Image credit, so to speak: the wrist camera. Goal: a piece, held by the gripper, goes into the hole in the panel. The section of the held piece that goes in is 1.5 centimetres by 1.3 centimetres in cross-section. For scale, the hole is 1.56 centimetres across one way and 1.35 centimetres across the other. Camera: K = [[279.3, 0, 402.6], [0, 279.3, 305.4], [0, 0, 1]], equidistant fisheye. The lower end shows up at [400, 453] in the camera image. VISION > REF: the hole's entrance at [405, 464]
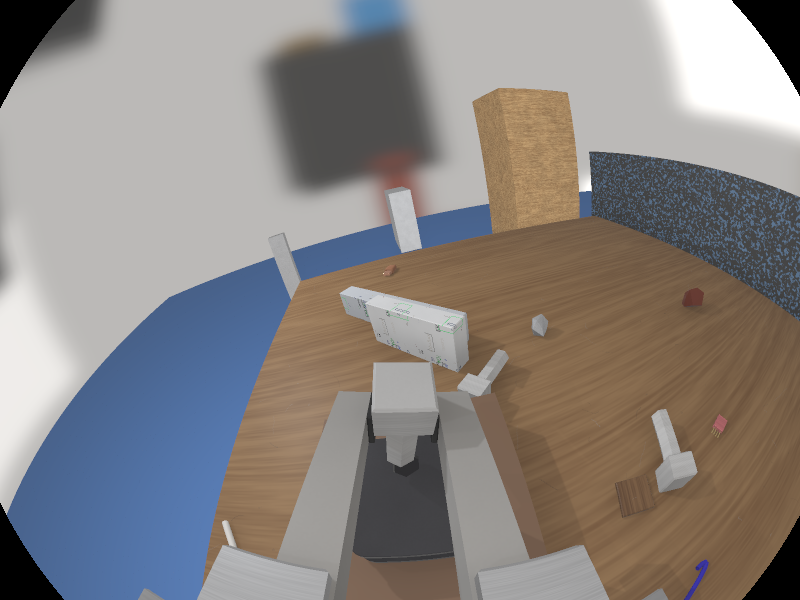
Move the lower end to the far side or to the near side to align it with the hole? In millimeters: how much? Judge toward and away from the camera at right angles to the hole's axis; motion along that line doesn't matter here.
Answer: near side, 2 mm
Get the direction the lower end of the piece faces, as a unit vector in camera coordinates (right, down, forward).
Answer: [-0.03, 0.80, 0.60]
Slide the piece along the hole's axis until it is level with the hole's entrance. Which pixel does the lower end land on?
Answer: [403, 461]
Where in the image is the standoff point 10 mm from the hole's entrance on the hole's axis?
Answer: [401, 455]
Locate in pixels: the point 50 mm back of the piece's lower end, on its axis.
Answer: [403, 399]
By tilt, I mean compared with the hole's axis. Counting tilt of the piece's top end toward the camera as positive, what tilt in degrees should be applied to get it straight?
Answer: -12°
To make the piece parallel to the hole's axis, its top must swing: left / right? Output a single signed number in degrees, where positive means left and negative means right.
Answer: +10
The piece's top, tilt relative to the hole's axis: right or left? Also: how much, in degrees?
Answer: right, 10°
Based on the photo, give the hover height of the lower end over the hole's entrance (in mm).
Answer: 9 mm
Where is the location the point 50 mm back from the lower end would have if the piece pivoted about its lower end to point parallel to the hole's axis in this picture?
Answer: [371, 387]
